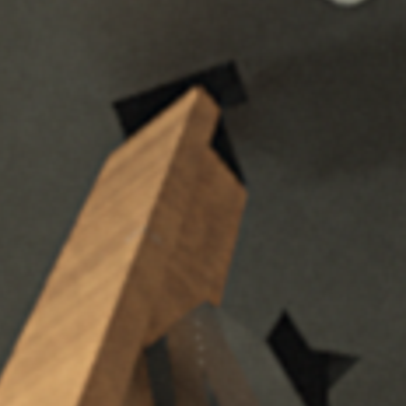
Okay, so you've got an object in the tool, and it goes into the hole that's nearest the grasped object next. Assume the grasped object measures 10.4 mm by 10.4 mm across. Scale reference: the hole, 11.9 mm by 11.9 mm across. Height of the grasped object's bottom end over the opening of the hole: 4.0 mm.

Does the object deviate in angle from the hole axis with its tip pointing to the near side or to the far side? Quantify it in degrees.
far side, 4°

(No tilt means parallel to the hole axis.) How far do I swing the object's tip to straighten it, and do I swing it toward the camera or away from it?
4°, toward the camera

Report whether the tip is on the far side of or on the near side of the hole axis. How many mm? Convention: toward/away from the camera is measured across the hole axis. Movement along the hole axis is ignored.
far side, 1.2 mm

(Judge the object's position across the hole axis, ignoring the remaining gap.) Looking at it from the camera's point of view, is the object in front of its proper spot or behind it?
behind

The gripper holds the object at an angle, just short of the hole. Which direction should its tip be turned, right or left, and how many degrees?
Left, 3 degrees

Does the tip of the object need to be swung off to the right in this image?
No.

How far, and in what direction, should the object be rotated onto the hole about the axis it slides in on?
19 degrees clockwise

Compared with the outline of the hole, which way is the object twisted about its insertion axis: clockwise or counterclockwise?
It's twisted counterclockwise.
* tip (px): (190, 165)
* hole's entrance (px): (193, 138)
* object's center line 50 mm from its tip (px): (124, 353)
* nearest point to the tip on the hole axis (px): (191, 153)
